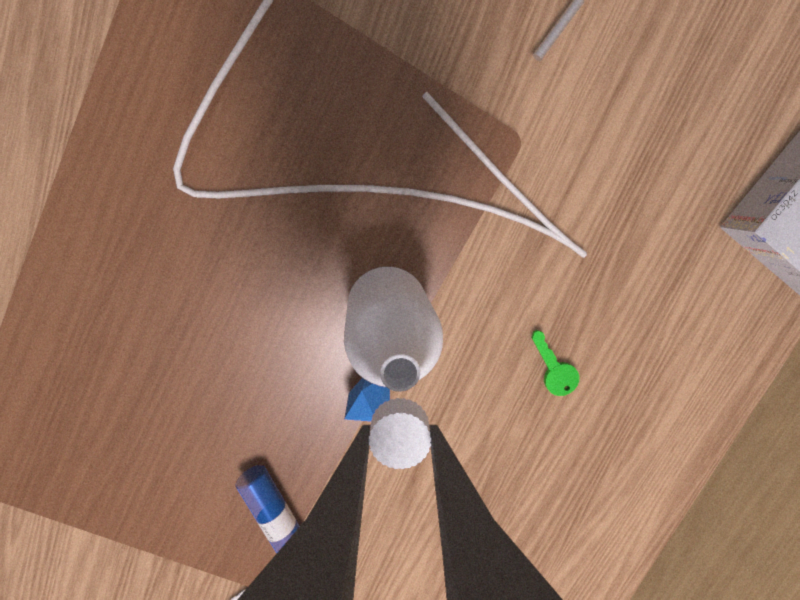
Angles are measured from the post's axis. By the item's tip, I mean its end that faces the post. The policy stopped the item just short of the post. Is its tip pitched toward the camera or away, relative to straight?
Its tip is pitched away from the camera.
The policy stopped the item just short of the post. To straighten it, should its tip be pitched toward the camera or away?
Its tip should be pitched toward the camera.
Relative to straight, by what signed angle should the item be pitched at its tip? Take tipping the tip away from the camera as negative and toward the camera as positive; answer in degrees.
+3°
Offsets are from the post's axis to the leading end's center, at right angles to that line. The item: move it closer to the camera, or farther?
Closer
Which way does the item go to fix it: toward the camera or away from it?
Toward the camera, 17.9 mm.
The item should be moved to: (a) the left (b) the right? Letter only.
b
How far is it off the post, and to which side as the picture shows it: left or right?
3.6 mm to the left
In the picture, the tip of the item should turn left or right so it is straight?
left
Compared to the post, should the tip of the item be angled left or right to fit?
Left.
